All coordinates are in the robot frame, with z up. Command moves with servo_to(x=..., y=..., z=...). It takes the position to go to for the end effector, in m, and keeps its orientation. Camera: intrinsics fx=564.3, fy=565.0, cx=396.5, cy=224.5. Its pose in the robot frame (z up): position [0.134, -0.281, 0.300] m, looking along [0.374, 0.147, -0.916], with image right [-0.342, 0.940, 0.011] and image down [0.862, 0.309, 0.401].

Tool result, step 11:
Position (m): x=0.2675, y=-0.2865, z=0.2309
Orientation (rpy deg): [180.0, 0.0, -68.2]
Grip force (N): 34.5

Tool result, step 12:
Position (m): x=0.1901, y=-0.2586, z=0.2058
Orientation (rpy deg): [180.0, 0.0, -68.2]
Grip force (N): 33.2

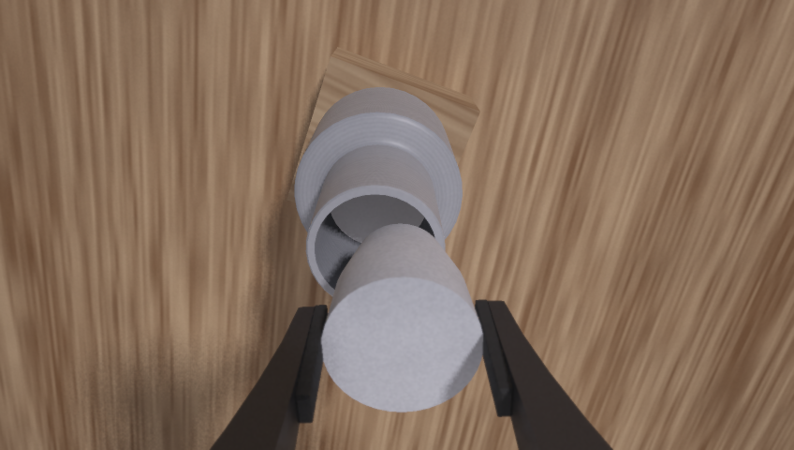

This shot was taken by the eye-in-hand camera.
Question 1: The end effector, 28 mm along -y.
servo_to(x=0.1901, y=-0.2866, z=0.2058)
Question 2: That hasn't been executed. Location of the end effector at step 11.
x=0.2675, y=-0.2865, z=0.2309
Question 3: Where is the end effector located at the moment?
x=0.1901, y=-0.2586, z=0.2058
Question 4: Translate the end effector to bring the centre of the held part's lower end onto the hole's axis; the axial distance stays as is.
servo_to(x=0.1888, y=-0.2649, z=0.2058)
